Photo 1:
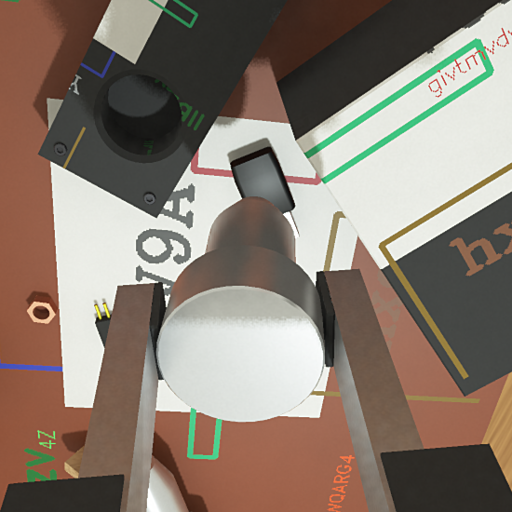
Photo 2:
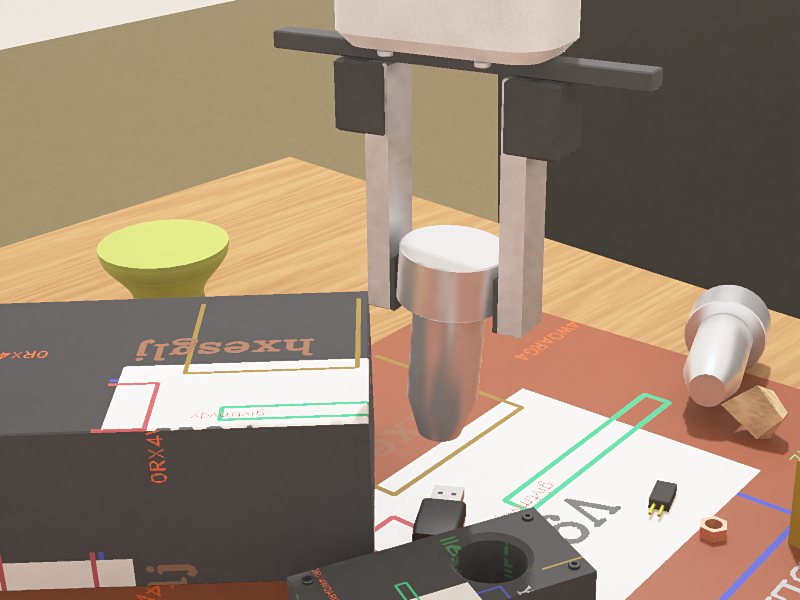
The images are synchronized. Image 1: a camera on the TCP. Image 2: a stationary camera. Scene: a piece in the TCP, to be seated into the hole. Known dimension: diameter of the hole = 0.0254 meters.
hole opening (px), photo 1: (141, 118)
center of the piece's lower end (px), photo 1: (254, 220)
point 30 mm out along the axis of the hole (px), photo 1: (132, 148)
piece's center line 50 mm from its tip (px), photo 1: (245, 306)
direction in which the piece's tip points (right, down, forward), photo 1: [0.01, -0.57, 0.82]
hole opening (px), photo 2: (490, 557)
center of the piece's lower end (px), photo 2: (439, 430)
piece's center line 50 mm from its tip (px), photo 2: (449, 305)
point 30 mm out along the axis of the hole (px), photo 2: (490, 481)
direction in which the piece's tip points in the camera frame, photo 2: [-0.06, 0.89, 0.45]
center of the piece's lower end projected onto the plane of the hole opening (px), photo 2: (440, 496)
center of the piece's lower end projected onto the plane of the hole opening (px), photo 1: (249, 186)

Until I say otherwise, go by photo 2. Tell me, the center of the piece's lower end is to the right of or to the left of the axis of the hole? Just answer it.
left

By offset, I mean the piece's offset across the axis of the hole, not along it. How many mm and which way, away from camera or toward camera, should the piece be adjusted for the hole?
37.5 mm toward the camera.

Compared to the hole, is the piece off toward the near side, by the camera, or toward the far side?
Toward the far side, 37.5 mm.

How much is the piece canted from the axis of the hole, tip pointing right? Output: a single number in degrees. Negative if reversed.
-5

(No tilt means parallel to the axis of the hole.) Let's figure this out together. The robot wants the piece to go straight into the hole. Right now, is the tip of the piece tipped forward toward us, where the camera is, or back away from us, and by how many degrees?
Back away from us, 2 degrees.

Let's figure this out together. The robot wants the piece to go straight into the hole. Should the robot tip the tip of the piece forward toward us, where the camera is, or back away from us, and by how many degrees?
Forward toward us, 2 degrees.

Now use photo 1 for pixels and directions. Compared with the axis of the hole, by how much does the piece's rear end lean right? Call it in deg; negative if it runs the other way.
-5

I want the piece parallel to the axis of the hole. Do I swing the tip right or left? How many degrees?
left, 5°
